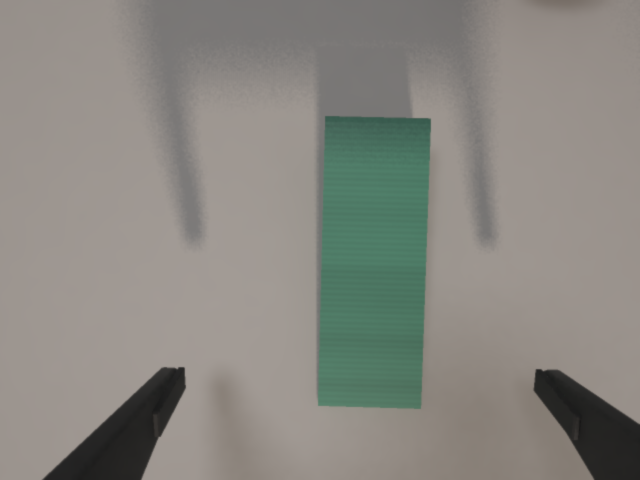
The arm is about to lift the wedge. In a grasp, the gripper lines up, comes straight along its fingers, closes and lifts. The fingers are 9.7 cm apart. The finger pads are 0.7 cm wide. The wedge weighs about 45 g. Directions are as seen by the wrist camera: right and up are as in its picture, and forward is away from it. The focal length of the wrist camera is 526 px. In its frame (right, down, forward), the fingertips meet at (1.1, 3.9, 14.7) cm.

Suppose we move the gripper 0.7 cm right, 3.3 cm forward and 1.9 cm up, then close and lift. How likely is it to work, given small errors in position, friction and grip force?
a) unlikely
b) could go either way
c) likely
c

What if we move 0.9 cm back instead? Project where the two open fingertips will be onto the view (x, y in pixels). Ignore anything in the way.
(176, 386) and (548, 388)

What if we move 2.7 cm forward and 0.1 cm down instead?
(206, 359) and (500, 361)
